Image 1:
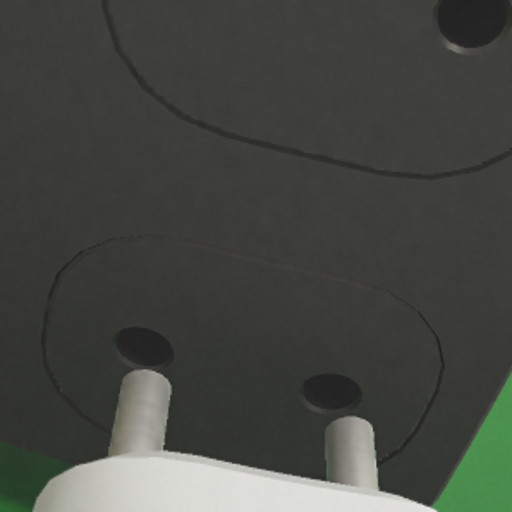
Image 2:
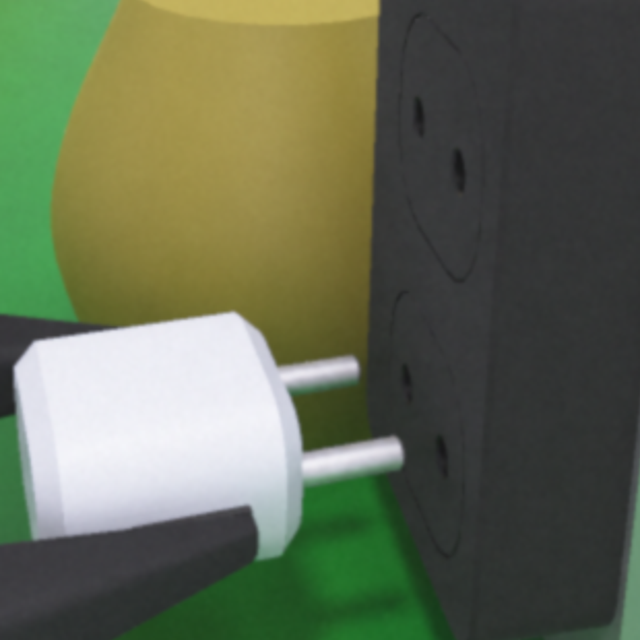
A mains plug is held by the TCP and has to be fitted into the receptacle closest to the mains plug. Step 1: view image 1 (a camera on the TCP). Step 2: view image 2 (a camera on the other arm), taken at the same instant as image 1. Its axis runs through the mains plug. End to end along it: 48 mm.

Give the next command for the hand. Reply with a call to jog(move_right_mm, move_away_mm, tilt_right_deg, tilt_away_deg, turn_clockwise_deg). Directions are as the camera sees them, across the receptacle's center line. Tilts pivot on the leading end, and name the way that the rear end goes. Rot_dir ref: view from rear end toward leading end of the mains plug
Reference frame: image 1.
jog(-1.8, 3.4, -5, -1, -5)
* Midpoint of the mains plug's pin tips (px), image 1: (249, 407)
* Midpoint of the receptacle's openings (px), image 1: (236, 374)
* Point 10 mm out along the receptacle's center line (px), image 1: (222, 448)
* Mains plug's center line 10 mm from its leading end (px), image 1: (246, 492)
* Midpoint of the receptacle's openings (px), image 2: (423, 419)
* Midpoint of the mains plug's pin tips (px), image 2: (377, 409)
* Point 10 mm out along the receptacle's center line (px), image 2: (356, 427)
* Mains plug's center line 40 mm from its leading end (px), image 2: (91, 459)
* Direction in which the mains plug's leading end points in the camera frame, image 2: [0.94, -0.09, 0.33]
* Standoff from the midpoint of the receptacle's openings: 7 mm
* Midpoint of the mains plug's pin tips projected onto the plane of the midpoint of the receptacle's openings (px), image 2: (427, 403)
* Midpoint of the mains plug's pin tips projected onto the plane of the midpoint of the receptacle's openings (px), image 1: (258, 354)
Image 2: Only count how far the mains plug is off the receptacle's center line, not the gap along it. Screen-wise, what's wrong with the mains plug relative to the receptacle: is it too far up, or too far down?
It's too far up on the screen.
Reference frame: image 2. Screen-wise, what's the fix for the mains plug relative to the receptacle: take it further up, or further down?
Take it further down on the screen.
